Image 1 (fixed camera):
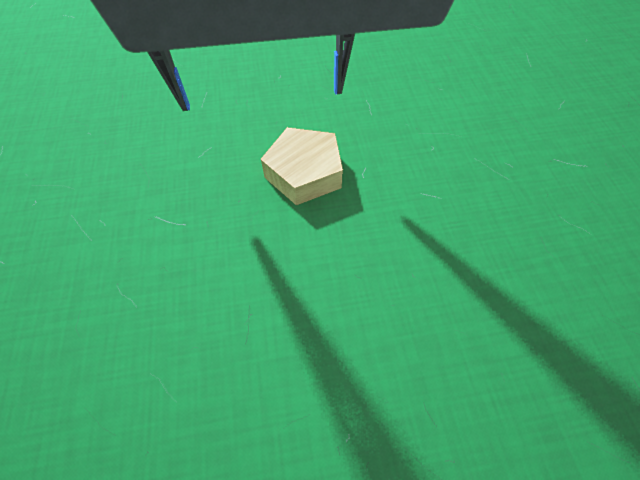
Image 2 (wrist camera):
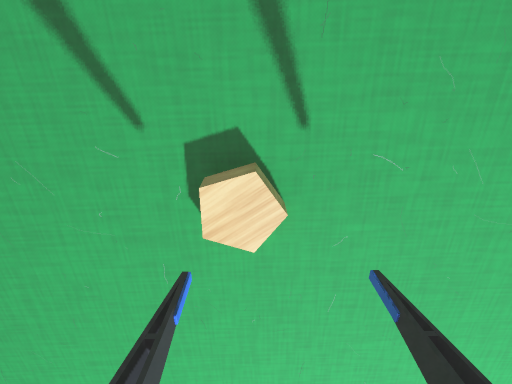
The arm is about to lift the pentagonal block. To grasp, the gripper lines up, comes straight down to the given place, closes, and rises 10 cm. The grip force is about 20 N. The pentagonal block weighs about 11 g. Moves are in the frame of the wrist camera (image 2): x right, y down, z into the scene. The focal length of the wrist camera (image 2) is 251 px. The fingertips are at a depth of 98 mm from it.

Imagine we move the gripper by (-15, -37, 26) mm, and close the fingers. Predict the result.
It's held firmly, and lifts cleanly.
